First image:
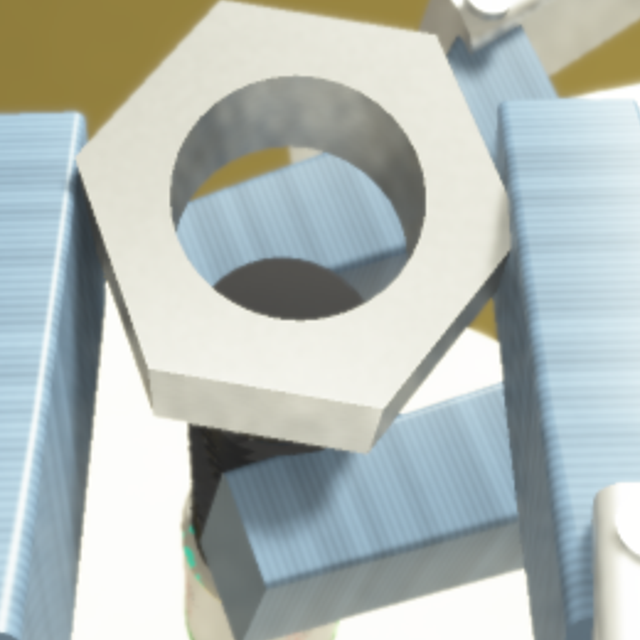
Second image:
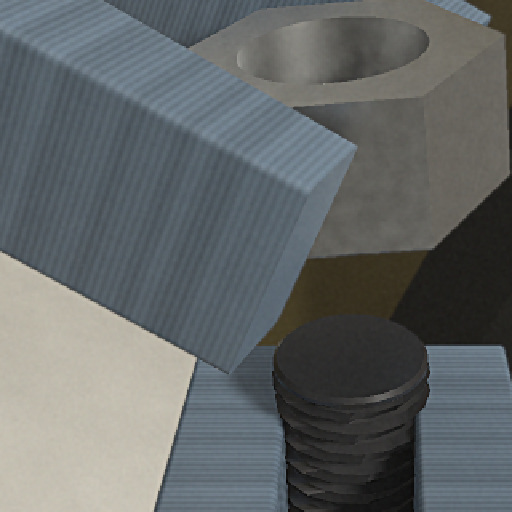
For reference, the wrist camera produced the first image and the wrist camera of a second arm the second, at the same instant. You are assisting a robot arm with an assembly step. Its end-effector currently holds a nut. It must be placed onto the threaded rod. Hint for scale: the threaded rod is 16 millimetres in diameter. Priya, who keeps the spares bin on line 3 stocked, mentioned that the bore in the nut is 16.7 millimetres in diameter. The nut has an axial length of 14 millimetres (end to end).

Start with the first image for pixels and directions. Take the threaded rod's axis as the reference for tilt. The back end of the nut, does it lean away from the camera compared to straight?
No

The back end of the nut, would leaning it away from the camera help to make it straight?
Yes

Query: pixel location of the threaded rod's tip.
[283, 346]

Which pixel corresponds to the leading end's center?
[290, 257]

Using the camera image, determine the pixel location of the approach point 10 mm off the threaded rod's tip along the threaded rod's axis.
[286, 299]

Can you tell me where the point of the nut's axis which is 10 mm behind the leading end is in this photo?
[296, 212]

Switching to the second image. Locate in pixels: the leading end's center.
[348, 189]

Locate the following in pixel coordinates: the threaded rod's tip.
[350, 354]

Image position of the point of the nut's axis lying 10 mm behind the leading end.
[337, 87]

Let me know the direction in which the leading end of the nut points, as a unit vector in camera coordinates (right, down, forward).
[0.09, 0.87, 0.48]

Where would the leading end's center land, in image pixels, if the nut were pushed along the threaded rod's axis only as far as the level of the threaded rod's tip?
[350, 354]

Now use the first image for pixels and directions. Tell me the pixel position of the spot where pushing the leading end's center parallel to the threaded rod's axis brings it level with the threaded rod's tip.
[283, 346]
